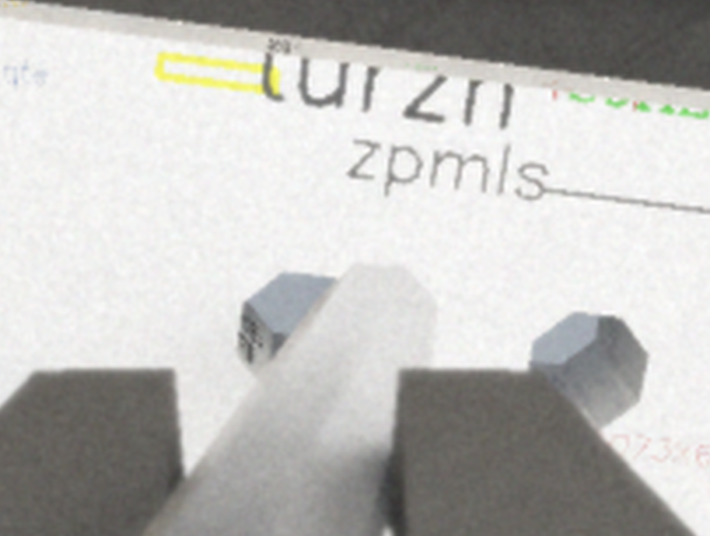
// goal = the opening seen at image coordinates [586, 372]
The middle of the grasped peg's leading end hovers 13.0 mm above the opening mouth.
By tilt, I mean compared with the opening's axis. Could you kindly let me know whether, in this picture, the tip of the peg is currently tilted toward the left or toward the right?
The tip is tilted toward the right.

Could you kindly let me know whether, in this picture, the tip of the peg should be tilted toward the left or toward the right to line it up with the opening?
The tip should be tilted toward the left.

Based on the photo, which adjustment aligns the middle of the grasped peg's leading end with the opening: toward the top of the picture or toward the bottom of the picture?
down

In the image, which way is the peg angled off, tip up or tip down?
Tip down

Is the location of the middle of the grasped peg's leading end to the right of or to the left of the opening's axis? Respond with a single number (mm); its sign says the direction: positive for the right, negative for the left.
-17.4

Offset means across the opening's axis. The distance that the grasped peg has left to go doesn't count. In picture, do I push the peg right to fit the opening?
Yes
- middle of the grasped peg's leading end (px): [376, 323]
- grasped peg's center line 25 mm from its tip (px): [341, 397]
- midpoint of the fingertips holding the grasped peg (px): [286, 421]
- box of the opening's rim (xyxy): [525, 311, 648, 430]
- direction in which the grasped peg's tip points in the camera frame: [0.13, -0.33, 0.94]
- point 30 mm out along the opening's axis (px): [660, 488]
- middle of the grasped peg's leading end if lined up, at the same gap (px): [614, 416]
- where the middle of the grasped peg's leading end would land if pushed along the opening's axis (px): [370, 287]
